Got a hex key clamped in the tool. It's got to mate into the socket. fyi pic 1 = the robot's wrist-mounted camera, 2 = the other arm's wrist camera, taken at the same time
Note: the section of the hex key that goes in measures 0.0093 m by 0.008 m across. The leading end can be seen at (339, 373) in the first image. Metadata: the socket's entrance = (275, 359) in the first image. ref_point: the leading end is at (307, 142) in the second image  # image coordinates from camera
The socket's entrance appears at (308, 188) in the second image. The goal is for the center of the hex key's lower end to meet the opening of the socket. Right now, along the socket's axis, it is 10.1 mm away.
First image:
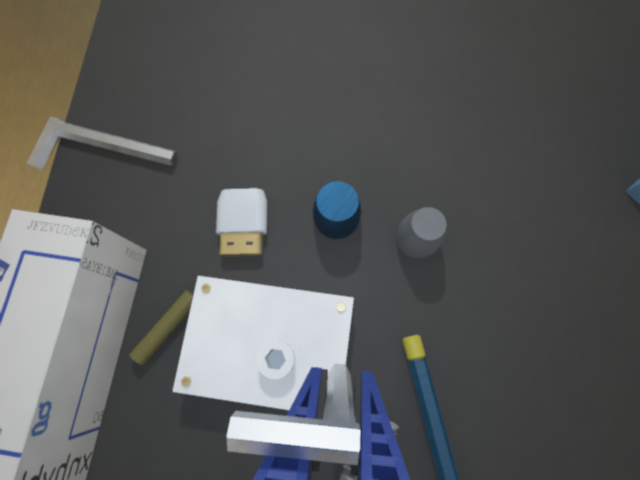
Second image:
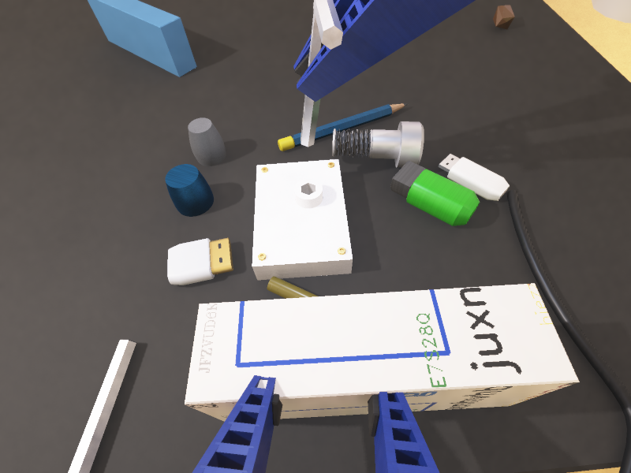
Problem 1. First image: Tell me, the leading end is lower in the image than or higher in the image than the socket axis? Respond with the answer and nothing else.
Lower
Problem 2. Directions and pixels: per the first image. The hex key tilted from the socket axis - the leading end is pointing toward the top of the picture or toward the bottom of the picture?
Up
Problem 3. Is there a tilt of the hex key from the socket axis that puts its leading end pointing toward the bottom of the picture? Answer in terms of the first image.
No
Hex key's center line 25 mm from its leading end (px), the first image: (339, 388)
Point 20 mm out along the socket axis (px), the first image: (269, 360)
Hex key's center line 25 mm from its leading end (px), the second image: (311, 107)
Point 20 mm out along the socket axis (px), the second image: (306, 164)
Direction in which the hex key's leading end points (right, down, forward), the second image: [-0.11, 0.56, 0.82]
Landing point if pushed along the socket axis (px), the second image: (307, 154)
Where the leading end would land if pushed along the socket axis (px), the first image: (338, 371)
